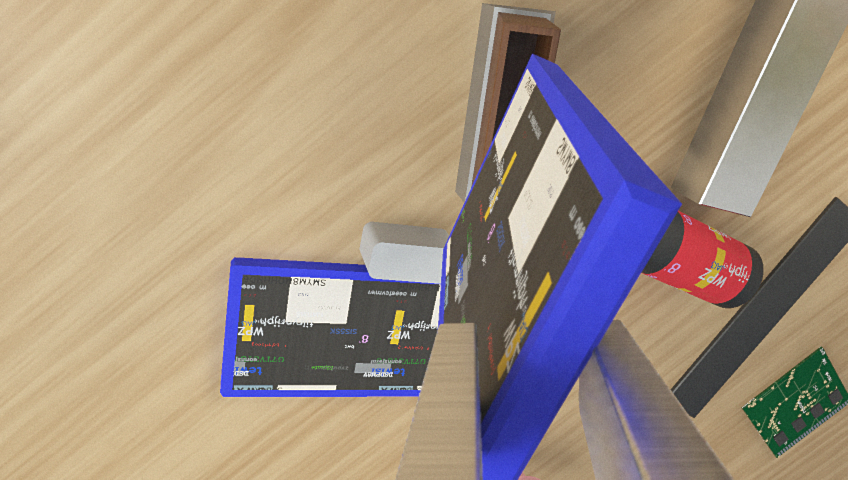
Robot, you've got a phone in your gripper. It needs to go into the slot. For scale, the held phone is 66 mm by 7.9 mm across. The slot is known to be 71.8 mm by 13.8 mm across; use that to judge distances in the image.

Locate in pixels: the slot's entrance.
(512, 142)
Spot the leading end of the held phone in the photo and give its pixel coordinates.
(496, 161)
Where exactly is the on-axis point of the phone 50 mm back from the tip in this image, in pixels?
(506, 219)
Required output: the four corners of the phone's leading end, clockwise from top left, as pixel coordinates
(534, 59), (550, 66), (463, 251), (448, 245)
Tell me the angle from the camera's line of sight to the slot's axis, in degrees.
15°
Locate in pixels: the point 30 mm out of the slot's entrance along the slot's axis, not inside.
(518, 167)
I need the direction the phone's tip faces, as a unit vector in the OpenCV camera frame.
[0.05, -0.38, 0.92]
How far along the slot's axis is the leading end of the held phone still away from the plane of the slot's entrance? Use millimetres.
Unclear from nearly end-on: roughly 17 to 41 mm. A side view would help.
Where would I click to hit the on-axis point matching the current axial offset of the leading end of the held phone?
(517, 163)
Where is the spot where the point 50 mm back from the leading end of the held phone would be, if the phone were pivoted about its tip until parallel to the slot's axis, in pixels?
(504, 219)
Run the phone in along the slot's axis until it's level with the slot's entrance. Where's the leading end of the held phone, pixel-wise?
(493, 140)
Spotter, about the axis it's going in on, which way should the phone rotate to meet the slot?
Counterclockwise
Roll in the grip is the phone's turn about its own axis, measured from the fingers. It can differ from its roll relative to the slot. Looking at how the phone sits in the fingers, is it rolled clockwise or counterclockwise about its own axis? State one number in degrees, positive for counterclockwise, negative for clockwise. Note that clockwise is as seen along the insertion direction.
-25
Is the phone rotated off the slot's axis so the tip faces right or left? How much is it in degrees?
0°
